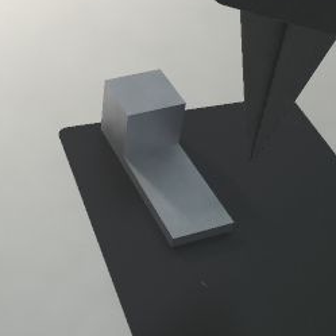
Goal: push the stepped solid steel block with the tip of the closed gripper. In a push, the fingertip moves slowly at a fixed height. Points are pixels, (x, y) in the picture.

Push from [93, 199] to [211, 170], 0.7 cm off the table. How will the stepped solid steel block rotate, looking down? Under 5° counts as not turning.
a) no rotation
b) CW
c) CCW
c

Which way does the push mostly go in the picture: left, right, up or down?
right
